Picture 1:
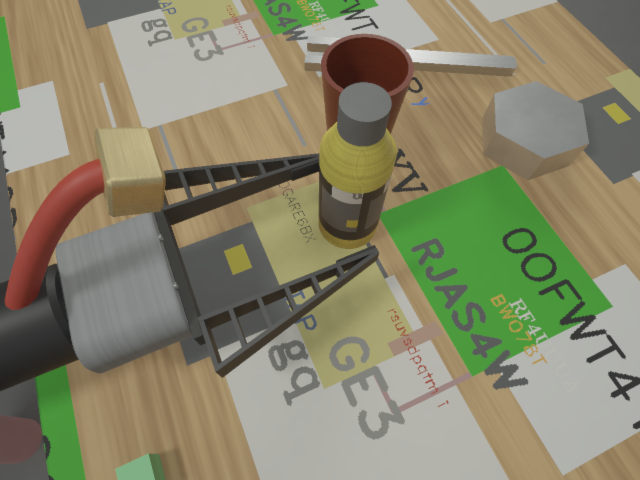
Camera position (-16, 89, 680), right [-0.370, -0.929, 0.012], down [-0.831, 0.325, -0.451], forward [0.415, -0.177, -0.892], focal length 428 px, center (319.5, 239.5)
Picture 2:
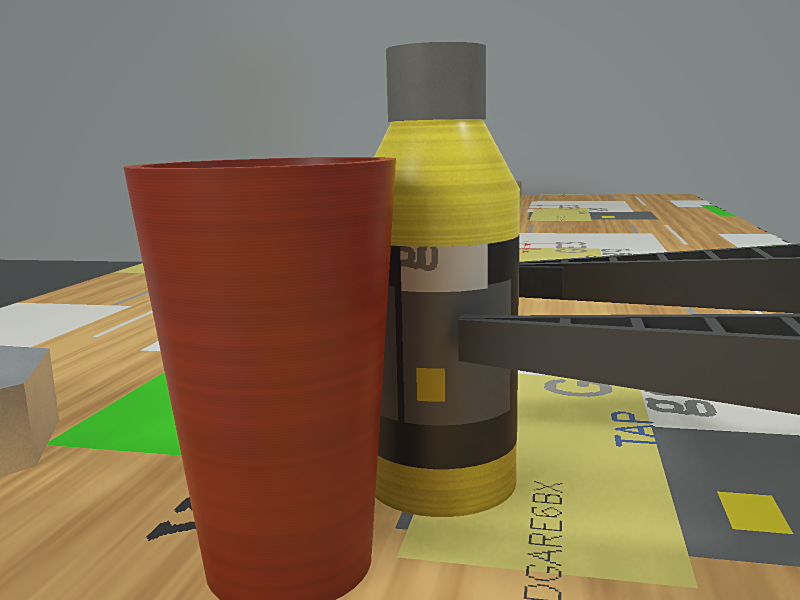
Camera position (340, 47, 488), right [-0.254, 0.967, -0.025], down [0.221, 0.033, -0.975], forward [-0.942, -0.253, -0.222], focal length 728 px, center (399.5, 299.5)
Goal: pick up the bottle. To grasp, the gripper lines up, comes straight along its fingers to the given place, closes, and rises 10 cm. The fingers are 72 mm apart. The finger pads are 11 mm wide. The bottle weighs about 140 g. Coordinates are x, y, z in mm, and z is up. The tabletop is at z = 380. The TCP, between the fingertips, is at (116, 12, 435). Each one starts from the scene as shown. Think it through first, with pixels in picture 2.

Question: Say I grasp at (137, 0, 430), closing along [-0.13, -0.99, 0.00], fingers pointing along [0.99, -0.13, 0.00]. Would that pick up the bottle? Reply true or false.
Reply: Open fingertips: (317, 325) and (546, 345)
Their height above the table: 50 mm
Way in: clear.
The fingers overlap it by 31 mm from their tips.
Width at the pads: 46 mm
Once gripped, the pads press on it head-on.
Weight: about 140 g
Center of mass: (439, 307)
The pads can hold that.
Answer: true

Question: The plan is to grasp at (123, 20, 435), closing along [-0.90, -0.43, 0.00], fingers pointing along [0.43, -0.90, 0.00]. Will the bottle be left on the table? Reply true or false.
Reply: Open fingertips: (466, 285) and (542, 339)
Their height above the table: 55 mm
Way in: clear.
The fingers overlap it by 5 mm from their tips.
They meet a corner or a slope.
That's too steep for friction to hold.
Answer: true

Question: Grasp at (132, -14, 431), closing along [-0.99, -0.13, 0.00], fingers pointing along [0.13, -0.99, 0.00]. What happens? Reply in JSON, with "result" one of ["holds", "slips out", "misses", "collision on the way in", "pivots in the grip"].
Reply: Open fingertips: (365, 360) and (400, 298)
Their height above the table: 51 mm
Way in: a finger hits the cup at (380, 346).
Answer: {"result": "collision on the way in"}
